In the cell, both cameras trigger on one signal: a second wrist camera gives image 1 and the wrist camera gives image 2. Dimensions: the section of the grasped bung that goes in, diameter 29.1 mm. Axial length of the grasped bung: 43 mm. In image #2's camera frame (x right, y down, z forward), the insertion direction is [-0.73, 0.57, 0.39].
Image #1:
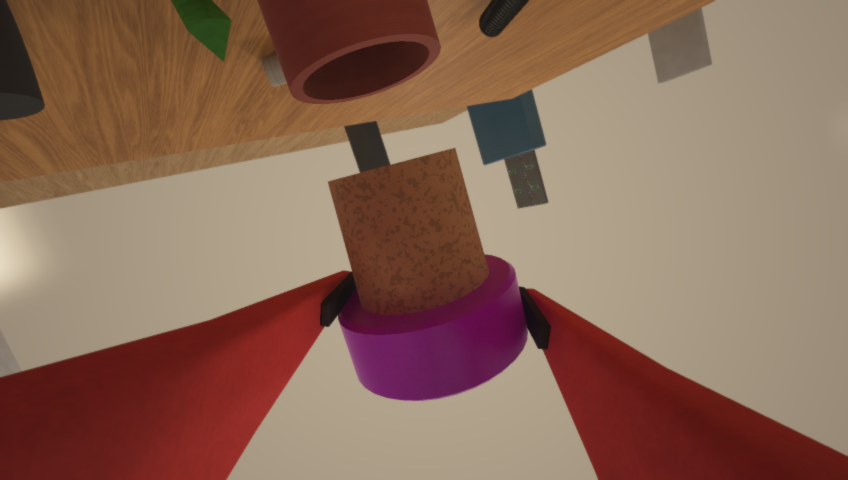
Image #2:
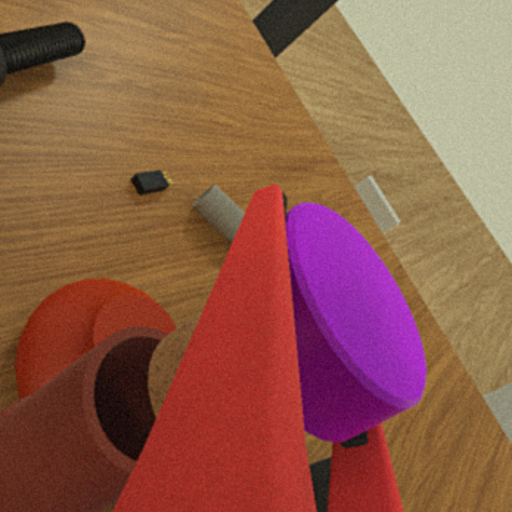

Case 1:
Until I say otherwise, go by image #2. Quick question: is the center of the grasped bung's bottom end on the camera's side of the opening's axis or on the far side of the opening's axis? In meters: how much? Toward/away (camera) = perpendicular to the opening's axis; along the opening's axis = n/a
0.0062 m to the camera's side

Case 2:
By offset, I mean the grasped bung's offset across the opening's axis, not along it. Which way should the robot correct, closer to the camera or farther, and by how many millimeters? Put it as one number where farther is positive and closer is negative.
+6.2 mm

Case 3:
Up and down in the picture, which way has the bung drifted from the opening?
Down

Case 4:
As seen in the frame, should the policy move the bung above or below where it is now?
Above

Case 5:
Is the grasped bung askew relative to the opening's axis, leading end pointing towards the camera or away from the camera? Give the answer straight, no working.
Towards

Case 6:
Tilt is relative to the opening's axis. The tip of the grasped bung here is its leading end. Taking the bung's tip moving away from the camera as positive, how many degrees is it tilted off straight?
-5°
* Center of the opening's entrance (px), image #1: (367, 74)
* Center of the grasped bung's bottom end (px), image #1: (391, 164)
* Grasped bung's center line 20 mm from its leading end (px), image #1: (415, 253)
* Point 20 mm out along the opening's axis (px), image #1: (395, 160)
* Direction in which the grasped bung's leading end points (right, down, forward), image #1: [-0.25, -0.94, -0.21]
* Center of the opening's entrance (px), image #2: (150, 395)
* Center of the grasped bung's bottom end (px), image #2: (200, 392)
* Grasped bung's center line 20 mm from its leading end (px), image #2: (271, 349)
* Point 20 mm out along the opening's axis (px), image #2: (204, 360)
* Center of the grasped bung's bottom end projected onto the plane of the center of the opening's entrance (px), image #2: (140, 429)
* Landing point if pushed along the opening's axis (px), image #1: (358, 63)
